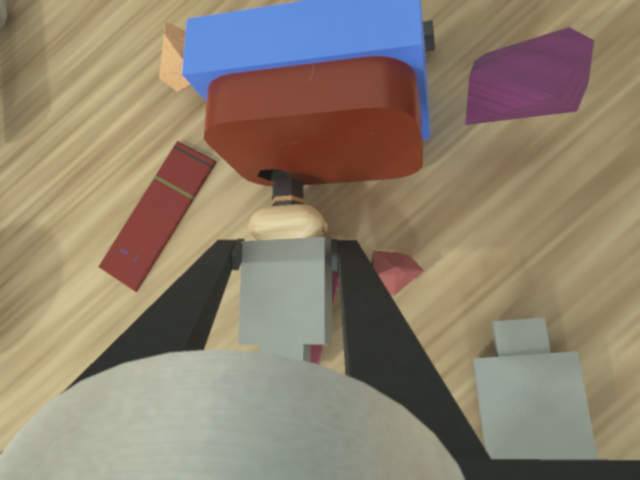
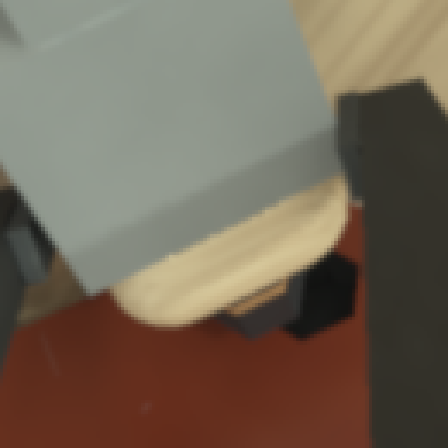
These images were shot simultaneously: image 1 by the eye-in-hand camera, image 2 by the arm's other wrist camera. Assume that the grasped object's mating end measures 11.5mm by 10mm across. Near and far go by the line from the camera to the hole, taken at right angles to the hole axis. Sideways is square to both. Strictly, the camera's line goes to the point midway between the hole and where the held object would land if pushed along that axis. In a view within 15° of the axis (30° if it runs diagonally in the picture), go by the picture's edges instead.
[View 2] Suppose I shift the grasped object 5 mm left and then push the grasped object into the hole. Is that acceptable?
Not yet. That move goes the wrong way. Tilt the grasped object's tail end 2° toward the camera, pivoting on its tip. Shift the grasped object 5 mm right. Then slide it straight in.
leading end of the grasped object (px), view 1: [288, 182]
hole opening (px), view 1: [274, 175]
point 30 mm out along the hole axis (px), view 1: [270, 257]
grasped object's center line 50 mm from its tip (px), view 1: [285, 326]
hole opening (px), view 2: [308, 290]
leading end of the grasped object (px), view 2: [259, 296]
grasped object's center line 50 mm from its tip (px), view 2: [113, 19]
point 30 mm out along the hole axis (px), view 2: [243, 147]
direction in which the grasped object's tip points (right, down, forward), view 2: [0.24, 0.55, 0.80]
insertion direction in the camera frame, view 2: [0.21, 0.53, 0.82]
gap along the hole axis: 3 mm
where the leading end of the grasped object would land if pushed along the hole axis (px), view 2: [266, 309]
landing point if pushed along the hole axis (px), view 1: [288, 174]
